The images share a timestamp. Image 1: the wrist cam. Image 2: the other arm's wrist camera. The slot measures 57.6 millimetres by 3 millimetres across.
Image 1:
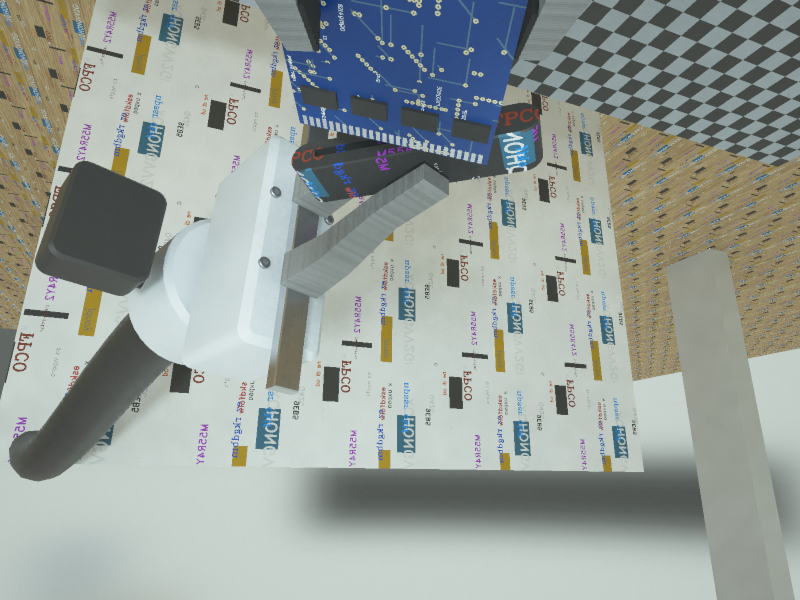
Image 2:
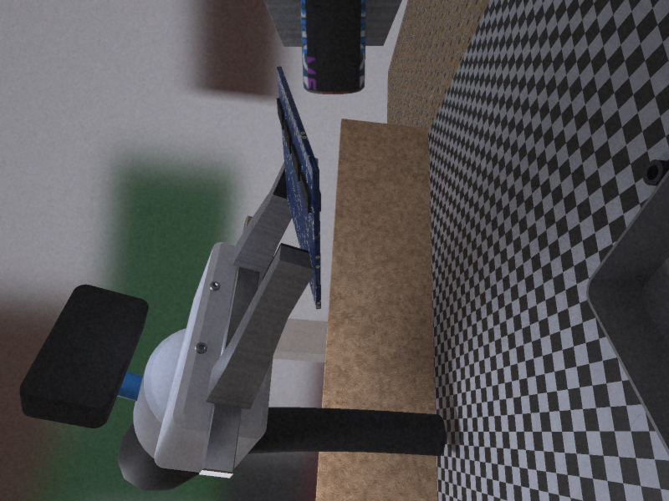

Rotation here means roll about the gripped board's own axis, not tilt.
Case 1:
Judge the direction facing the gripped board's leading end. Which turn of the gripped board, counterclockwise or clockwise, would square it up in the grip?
Clockwise

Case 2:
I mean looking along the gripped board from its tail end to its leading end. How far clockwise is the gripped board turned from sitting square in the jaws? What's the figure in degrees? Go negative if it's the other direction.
12.9

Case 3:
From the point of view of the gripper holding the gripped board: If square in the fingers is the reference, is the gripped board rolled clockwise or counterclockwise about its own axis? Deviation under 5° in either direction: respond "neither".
Clockwise

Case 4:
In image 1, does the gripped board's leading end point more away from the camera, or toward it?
Away
